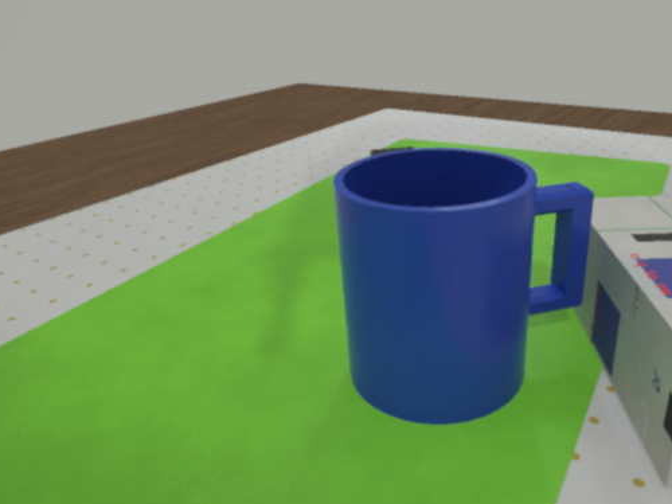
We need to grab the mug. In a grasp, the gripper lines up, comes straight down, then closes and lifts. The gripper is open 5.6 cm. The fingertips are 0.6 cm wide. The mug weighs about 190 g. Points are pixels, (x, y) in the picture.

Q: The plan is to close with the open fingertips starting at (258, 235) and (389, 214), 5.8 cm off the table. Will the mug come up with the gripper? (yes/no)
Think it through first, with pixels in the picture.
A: Way in: a finger hits the mug at (391, 153).
Answer: no
